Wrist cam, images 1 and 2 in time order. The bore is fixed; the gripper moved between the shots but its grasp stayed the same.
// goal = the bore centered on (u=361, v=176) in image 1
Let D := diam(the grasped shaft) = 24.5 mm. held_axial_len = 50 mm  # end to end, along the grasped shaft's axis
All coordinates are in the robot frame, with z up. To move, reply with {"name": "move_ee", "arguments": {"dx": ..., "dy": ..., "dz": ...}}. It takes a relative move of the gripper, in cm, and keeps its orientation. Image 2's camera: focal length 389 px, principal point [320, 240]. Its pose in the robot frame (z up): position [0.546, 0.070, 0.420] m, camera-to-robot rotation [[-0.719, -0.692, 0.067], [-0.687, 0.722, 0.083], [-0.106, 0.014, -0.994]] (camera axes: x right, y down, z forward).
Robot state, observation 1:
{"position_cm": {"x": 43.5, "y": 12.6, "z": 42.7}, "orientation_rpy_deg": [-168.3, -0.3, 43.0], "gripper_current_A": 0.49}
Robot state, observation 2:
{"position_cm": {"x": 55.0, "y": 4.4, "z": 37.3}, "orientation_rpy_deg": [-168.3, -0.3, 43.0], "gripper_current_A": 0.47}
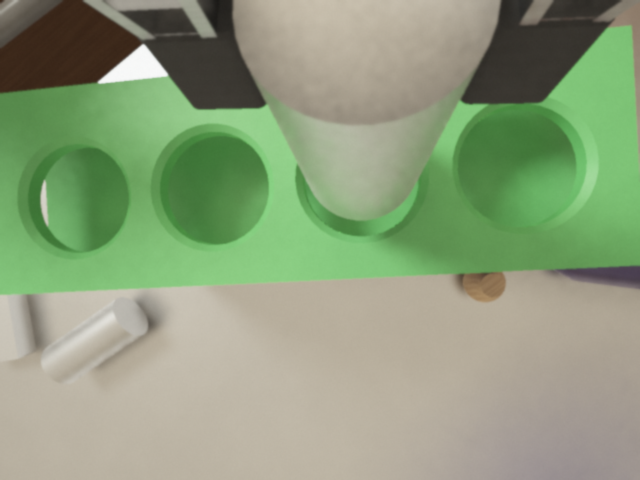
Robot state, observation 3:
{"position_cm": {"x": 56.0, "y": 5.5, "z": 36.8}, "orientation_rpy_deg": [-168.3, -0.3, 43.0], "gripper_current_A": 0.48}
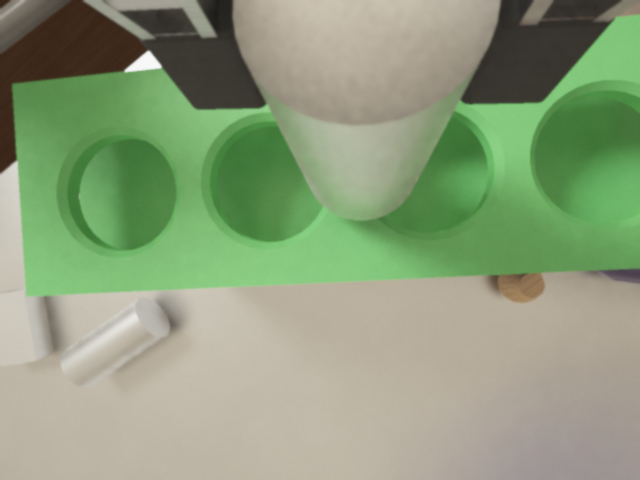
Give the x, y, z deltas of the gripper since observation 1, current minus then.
{"x": 12.5, "y": -7.1, "z": -5.9}
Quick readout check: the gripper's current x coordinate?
56.0 cm
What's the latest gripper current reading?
0.48 A
